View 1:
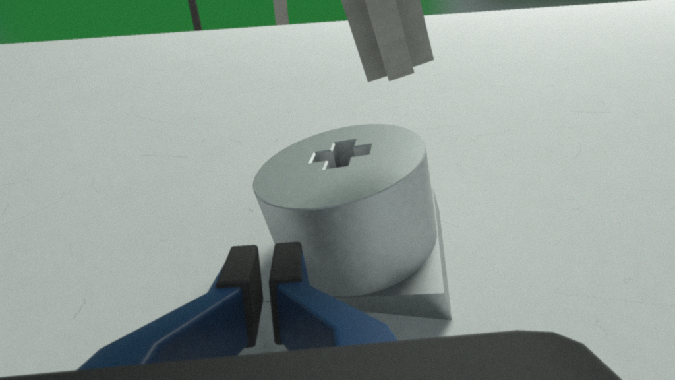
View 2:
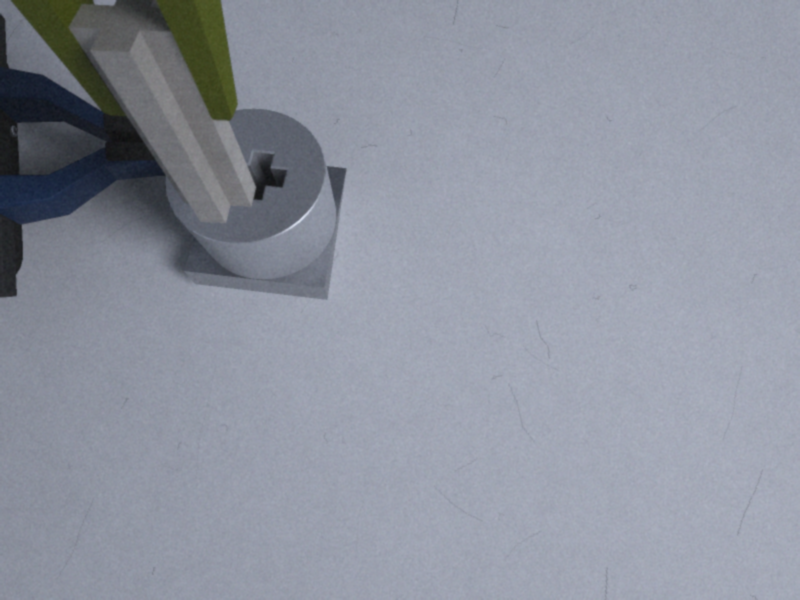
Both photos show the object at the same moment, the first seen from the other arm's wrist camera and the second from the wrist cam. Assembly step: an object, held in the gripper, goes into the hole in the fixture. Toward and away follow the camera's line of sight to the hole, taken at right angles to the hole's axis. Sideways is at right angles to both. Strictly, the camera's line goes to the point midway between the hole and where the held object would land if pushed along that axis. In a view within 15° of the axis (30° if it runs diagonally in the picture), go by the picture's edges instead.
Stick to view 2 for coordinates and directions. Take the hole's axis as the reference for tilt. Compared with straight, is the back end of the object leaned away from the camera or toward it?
Away from the camera

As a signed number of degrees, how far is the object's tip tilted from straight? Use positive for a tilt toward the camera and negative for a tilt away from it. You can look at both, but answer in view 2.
+6.0°

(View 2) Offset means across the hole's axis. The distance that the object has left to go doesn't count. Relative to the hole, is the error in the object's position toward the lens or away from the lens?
Toward the lens

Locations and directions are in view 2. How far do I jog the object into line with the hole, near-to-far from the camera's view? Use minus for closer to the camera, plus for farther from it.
+22.0 mm

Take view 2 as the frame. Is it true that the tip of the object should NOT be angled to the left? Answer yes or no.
yes

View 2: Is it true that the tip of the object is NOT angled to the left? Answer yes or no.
no

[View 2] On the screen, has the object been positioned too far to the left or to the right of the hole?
It has been positioned too far to the left.

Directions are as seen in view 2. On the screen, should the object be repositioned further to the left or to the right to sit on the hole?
It should be repositioned further to the right.

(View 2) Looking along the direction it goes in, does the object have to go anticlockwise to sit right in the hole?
No

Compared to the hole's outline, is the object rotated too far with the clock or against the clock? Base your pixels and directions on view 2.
against

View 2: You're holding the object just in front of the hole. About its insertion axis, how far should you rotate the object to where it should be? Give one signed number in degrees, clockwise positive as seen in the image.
+4.4°
